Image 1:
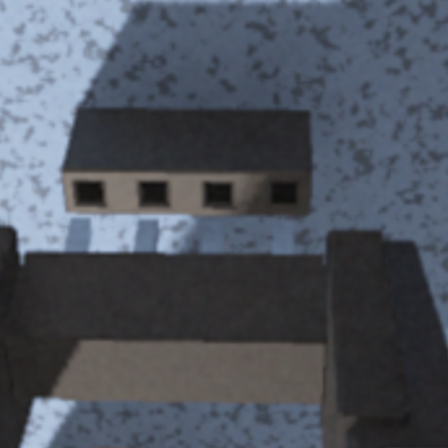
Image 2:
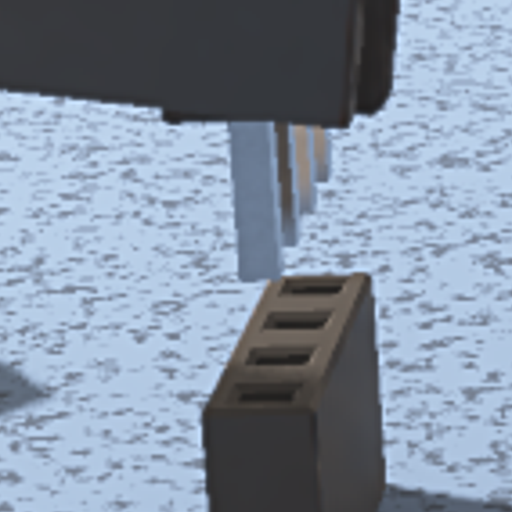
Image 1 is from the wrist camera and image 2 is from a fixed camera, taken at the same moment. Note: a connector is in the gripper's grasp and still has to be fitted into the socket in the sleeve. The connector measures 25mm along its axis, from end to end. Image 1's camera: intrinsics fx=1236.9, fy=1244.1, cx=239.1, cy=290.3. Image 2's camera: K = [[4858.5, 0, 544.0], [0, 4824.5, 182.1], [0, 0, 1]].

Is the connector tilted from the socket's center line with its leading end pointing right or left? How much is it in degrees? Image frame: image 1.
0.0°
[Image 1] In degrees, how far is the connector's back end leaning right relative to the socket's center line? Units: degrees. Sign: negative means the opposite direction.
0.0
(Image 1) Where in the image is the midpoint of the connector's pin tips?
(182, 226)
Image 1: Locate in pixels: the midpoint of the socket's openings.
(186, 194)
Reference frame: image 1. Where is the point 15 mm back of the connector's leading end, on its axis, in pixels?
(173, 308)
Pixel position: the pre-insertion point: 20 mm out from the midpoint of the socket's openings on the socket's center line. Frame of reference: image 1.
(175, 298)
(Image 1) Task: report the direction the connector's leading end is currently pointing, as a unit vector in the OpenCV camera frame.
[0.03, -0.63, 0.77]
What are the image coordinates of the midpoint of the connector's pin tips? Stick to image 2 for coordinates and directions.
(288, 225)
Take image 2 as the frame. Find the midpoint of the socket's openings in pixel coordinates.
(290, 337)
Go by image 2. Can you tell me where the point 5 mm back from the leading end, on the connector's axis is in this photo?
(282, 147)
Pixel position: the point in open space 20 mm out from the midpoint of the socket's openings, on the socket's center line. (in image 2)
(267, 23)
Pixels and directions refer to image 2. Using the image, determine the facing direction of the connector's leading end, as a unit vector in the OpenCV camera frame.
[0.06, 0.97, 0.24]
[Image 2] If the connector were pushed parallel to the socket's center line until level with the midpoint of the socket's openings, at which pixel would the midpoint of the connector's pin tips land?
(295, 336)
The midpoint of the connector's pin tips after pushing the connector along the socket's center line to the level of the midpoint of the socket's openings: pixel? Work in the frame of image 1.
(186, 192)
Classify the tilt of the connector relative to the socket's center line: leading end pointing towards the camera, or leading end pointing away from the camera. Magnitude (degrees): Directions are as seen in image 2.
0.0°
